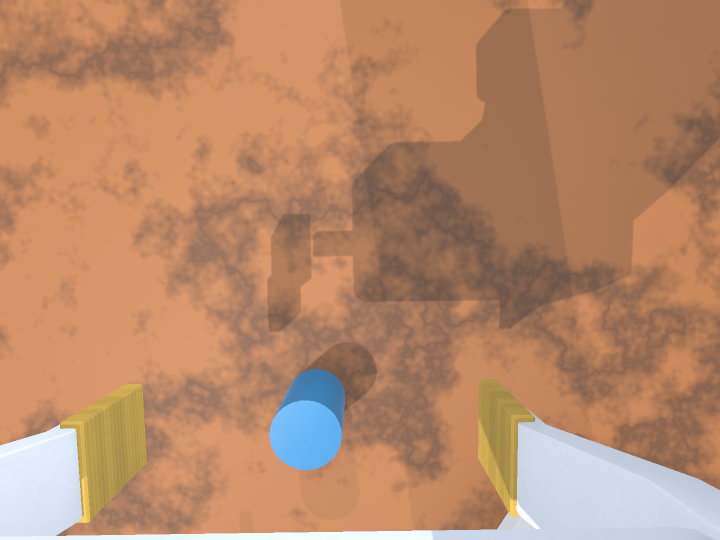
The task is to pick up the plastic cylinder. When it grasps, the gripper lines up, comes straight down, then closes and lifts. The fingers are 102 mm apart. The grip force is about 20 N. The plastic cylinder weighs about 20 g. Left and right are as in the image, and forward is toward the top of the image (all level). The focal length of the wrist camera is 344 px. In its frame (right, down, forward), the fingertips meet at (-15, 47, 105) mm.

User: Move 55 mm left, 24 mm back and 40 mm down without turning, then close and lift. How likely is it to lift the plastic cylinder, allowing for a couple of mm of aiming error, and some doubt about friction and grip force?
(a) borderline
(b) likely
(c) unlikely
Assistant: c

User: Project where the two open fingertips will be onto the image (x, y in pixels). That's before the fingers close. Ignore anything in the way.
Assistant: (78, 429) and (316, 426)

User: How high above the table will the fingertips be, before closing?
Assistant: 24 mm

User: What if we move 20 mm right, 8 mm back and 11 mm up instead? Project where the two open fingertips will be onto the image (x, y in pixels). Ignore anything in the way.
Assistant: (195, 471) and (565, 466)

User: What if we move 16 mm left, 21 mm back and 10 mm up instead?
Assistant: (69, 513) and (429, 508)

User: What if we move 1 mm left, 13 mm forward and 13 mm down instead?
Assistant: (165, 368) and (463, 364)

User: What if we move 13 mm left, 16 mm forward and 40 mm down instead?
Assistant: (172, 338) and (415, 335)

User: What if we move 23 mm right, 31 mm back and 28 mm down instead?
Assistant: (251, 463) and (510, 459)

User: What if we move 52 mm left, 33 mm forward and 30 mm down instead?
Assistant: (56, 302) and (319, 299)

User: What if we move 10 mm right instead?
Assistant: (176, 423) and (509, 419)
